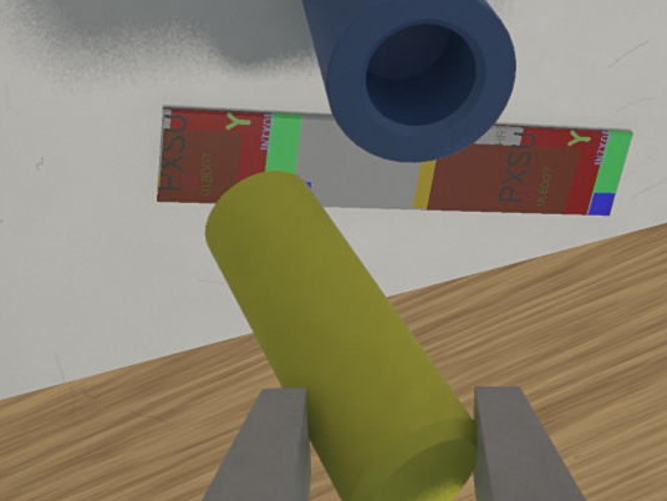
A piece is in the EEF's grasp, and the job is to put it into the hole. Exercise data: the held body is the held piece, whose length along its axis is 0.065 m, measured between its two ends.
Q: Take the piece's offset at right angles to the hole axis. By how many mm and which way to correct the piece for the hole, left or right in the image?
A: 39.7 mm right
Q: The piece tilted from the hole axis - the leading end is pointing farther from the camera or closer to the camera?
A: closer
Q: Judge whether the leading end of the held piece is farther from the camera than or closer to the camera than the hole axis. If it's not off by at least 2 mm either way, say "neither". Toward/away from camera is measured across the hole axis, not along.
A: farther
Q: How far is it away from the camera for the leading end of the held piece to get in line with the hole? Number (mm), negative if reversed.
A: -14.1
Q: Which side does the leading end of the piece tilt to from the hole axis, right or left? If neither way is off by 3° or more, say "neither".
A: left
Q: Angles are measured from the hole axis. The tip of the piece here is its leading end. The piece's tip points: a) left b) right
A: a
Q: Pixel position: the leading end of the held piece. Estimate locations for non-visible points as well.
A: (255, 211)
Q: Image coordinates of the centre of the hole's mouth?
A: (423, 79)
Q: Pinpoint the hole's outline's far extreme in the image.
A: (433, 127)
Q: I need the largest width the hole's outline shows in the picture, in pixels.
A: 114 px
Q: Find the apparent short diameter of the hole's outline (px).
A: 99 px
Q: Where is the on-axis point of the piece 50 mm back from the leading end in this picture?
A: (374, 405)
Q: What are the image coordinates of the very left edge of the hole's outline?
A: (368, 94)
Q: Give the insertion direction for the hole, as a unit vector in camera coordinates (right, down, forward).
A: [-0.16, -0.39, 0.91]
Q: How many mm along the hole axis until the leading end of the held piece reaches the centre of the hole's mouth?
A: 9.3 mm
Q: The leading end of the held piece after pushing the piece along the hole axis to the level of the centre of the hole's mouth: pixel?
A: (253, 186)
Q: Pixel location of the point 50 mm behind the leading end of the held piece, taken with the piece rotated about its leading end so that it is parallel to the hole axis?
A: (271, 400)
